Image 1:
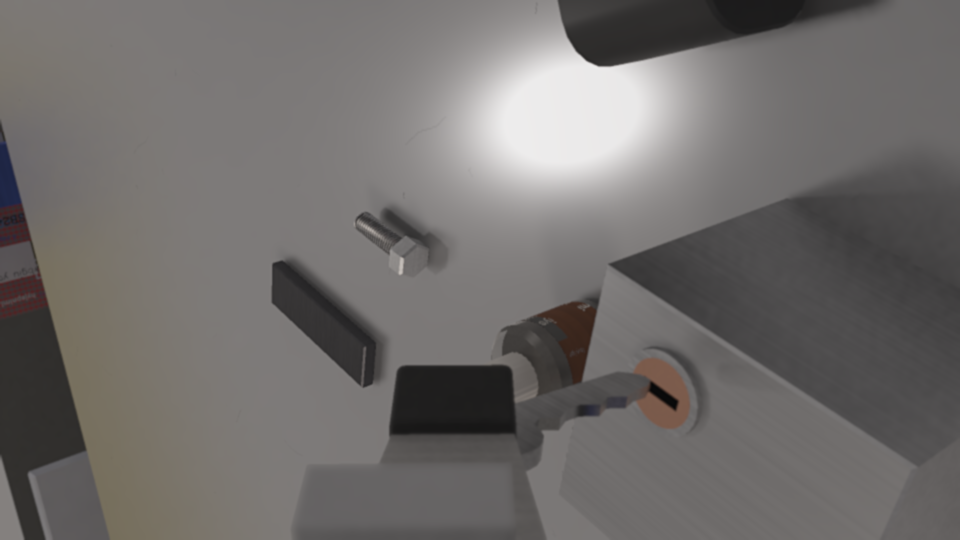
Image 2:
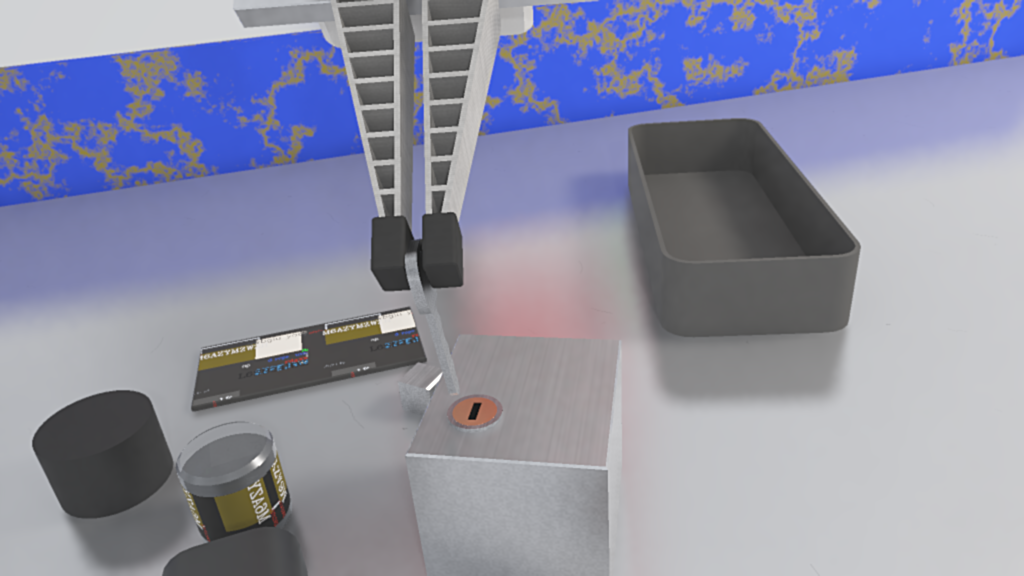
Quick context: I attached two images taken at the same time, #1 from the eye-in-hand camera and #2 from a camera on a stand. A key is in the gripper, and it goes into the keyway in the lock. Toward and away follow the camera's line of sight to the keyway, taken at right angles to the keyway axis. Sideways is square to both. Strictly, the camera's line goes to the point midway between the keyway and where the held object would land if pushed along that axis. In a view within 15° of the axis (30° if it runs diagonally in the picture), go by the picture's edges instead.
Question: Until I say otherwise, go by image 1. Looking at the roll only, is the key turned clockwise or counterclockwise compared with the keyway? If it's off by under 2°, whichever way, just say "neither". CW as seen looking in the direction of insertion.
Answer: Counterclockwise
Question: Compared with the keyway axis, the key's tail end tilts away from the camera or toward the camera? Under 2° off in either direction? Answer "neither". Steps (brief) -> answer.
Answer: If it were straight, the key would be seen about 48° from end-on
It's seen about 42° from end-on
Its tail end leans 48 - 42 = 6° toward the camera, so its leading end points away from the camera
=> Toward
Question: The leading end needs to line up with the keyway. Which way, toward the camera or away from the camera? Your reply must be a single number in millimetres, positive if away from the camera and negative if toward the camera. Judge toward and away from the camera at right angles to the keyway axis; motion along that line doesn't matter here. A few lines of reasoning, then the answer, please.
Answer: Image 1: leading end at [644, 382], keyway at [660, 393]
Image 2: leading end at [455, 392], keyway at [474, 411]
Let g be the gap along the axis, d the offset away from image 1's camera, and s the offset downward in image 1
s ≈ -3.2 mm
In image 1 it looks 1.7 mm out along the axis: 0.73 g + 0.68 d + 0.01 s = 1.7
In image 2 it looks 6.7 mm out along the axis: 0.79 g - 0.5 d + 0.35 s = 6.7
Solving: g = 6.9 mm, d = -4.8 mm
=> 4.8
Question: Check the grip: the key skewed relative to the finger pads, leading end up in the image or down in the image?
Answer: Down
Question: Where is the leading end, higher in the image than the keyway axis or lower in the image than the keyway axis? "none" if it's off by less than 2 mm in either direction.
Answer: Higher
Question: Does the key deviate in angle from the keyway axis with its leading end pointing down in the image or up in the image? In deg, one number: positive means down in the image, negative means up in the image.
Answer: 5
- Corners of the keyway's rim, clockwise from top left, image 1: [644, 375], [679, 400], [676, 411], [641, 386]
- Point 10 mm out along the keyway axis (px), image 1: [625, 410]
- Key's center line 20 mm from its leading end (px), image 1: [571, 406]
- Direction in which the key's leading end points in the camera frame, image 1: [0.74, -0.15, 0.65]
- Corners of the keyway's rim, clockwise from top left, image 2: [473, 402], [482, 402], [475, 420], [467, 419]
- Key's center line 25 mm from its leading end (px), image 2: [436, 328]
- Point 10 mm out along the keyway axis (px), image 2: [471, 386]
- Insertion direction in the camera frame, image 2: [0.07, 0.88, 0.48]
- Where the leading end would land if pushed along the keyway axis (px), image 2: [458, 409]
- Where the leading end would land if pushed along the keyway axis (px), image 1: [668, 371]
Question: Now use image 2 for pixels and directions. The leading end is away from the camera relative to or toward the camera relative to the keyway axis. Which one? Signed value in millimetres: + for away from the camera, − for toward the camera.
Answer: 2.2
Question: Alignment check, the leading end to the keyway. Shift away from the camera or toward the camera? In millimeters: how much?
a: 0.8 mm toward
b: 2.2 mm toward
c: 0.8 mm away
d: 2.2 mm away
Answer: b
